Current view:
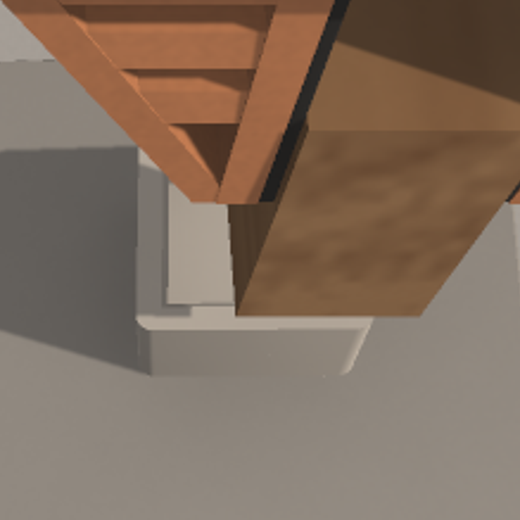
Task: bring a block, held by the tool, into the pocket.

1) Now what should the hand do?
Tilt the block's top 6° left and 5° toward the camera, pivoting on its bottom. Twist it 3° clockwise, as seen from its top. Move the block 6.2 mm left and 7.7 mm away from the camera. Then push it straight in.
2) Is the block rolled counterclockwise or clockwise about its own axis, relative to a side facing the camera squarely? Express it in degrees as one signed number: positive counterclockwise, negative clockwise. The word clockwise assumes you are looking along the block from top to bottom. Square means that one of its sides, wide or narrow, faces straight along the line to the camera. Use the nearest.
27
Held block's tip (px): (318, 238)
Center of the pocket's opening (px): (252, 224)
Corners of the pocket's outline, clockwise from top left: (169, 155), (334, 150), (340, 299), (167, 301)
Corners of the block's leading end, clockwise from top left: (223, 163), (397, 163), (419, 317), (235, 317)
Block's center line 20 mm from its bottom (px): (395, 76)
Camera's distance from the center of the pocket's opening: 11.0 cm
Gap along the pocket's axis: 13.0 mm
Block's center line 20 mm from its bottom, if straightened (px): (360, 90)
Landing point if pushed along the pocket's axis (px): (299, 304)
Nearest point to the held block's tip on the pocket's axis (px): (264, 150)
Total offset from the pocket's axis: 9.9 mm
